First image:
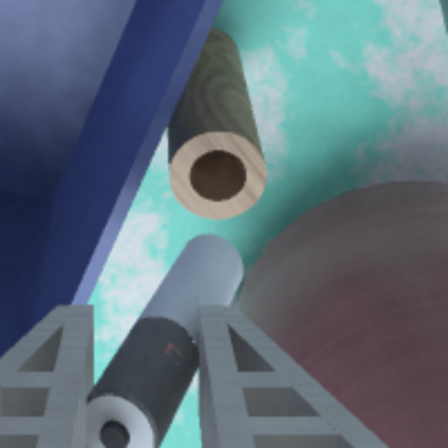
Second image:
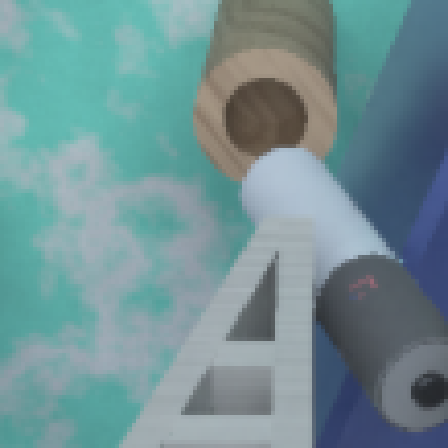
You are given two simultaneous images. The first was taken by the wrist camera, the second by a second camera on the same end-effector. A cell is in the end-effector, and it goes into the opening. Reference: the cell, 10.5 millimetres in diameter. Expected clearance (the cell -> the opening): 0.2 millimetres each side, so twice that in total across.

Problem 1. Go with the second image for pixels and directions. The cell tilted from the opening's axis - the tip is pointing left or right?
Left
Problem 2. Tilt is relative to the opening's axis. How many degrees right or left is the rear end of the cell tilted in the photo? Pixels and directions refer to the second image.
20° right.
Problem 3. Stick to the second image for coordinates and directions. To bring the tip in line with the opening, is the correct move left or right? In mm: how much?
Left, 2.9 mm
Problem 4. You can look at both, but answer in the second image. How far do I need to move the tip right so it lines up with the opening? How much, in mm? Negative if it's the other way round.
-2.9
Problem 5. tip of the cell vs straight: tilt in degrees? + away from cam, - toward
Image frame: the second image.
-6°
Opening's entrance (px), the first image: (217, 175)
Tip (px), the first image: (212, 263)
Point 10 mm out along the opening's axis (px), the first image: (222, 205)
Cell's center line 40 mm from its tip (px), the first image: (128, 412)
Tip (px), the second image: (283, 187)
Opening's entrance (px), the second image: (265, 118)
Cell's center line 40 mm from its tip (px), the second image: (412, 365)
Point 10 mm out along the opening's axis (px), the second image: (263, 141)
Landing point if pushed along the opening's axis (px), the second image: (287, 118)
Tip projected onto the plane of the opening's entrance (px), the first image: (202, 175)
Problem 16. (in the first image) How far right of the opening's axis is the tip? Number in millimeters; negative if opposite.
-2.9
